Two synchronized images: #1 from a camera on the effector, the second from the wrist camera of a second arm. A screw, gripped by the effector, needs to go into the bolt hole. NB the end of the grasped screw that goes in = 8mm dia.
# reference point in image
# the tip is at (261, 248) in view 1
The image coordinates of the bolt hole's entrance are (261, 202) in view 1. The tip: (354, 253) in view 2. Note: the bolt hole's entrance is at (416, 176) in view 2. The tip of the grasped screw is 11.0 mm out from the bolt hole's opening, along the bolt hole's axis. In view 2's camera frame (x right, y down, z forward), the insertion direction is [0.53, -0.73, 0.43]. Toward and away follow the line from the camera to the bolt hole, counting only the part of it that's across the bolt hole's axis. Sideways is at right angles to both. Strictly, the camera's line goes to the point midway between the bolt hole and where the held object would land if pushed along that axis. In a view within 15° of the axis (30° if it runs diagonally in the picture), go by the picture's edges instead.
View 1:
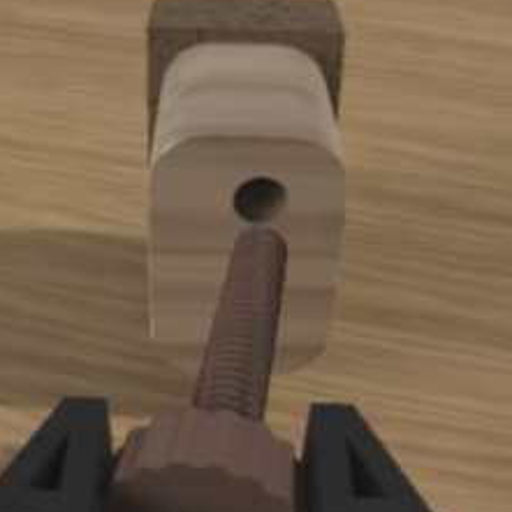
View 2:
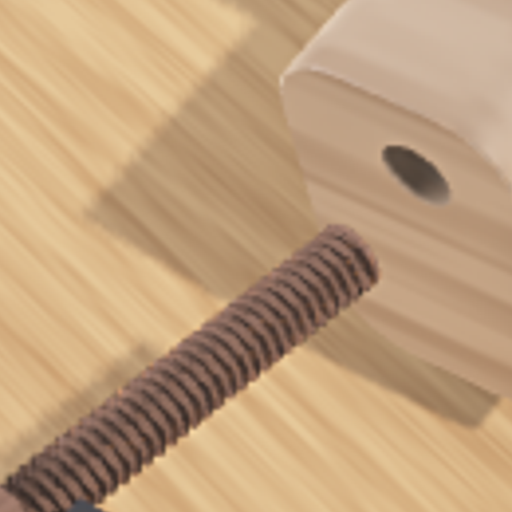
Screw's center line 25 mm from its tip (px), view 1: (240, 347)
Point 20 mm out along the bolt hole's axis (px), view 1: (265, 282)
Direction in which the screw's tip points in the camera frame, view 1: [0.14, -0.42, 0.90]
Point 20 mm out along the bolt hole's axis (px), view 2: (304, 310)
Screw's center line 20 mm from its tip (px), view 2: (214, 363)
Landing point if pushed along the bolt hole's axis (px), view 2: (415, 180)
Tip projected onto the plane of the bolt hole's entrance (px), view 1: (258, 206)
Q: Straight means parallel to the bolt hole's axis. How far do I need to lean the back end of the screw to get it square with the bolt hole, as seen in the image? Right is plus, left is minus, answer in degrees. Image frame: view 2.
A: 11°
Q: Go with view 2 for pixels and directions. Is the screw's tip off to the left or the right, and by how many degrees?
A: The right, 11°
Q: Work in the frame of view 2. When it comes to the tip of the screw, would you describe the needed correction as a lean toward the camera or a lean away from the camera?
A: Toward
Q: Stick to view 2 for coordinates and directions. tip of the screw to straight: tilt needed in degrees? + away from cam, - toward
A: -2°
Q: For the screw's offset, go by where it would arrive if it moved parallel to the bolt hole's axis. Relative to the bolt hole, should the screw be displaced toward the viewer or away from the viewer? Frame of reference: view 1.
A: Toward the viewer
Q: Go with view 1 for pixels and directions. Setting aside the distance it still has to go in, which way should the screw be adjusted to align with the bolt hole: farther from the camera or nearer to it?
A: Nearer
